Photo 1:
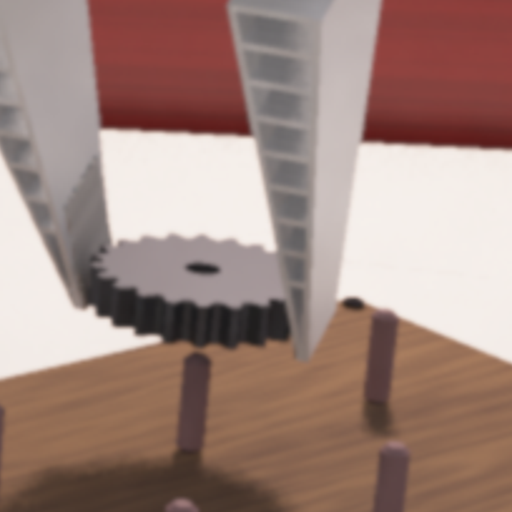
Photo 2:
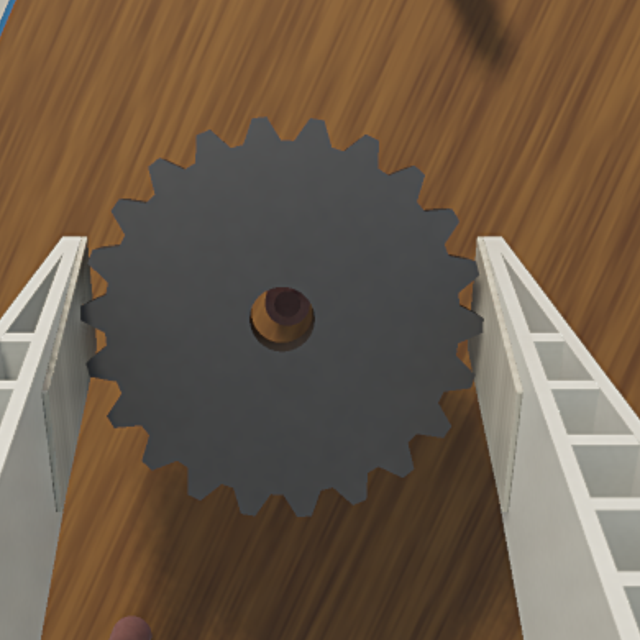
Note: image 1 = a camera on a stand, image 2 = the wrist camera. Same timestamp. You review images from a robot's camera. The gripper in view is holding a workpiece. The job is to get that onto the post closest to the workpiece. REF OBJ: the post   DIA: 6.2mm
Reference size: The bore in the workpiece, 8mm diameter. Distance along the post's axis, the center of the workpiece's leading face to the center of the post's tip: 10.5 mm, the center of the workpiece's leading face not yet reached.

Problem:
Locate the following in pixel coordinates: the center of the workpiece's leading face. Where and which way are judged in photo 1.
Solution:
(199, 309)
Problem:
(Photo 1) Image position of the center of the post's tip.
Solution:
(198, 354)
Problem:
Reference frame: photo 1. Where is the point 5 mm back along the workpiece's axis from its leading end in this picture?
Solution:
(201, 288)
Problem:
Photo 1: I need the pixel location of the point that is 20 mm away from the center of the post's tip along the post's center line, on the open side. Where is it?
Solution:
(206, 269)
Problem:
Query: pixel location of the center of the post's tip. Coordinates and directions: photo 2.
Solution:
(287, 304)
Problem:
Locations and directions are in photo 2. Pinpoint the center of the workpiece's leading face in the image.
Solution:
(282, 311)
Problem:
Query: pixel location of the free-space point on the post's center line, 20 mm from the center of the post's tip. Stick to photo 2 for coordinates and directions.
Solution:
(288, 318)
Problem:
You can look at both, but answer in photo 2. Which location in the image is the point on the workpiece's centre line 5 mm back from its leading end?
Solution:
(282, 315)
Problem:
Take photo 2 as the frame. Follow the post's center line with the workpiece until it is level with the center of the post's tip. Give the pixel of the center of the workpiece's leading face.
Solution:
(282, 304)
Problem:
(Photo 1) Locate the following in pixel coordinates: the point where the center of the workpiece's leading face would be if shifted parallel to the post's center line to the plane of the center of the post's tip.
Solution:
(195, 354)
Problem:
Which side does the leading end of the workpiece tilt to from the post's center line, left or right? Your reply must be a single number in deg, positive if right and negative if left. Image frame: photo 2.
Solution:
0
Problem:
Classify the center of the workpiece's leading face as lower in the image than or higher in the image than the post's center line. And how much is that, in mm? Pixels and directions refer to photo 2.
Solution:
0 mm
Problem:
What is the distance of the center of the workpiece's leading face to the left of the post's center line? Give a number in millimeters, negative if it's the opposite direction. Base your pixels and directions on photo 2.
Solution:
+1
